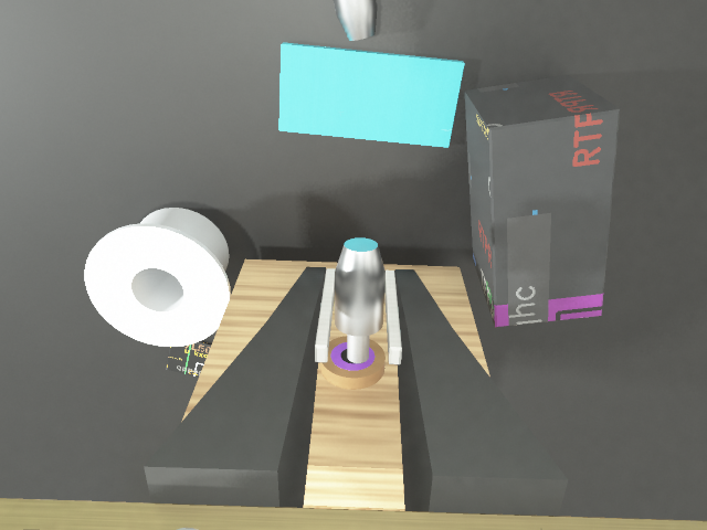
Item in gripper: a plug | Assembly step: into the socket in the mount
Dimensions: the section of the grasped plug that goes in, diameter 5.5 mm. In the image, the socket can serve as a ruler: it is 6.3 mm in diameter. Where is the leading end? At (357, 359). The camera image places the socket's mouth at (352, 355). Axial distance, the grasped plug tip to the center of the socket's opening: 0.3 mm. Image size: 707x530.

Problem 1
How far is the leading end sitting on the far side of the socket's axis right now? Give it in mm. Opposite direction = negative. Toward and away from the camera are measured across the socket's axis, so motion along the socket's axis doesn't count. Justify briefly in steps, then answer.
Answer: Leading end at (357, 359), socket at (352, 355)
Gap along the axis ≈ 0.3 mm
Pushed straight in, it lands at (357, 360)
Its miss has a component of 4.2 px toward the camera
Scale that way ≈ 2.56 px/mm
Offset = 4.2 / 2.56 = 1.6 mm
Answer: -1.6
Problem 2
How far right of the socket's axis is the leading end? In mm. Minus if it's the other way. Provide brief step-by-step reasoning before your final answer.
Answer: Leading end at (357, 359), socket at (352, 355)
Gap along the axis ≈ 0.3 mm
Pushed straight in, it lands at (357, 360)
Its miss has a component of 5.2 px right
Scale that way ≈ 3.9 px/mm
Offset = 5.2 / 3.9 = 1.3 mm
Answer: 1.3
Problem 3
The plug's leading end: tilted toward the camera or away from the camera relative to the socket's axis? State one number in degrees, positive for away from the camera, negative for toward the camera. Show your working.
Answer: If it were straight, the plug would be seen about 50° from end-on
It's seen about 54° from end-on
Its tail end leans 54 - 50 = 4° away from the camera, so its leading end points toward the camera
Answer: -4
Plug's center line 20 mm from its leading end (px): (359, 290)
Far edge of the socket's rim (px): (353, 347)
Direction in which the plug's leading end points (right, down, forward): [-0.02, 0.89, 0.45]
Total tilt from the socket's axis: 4°
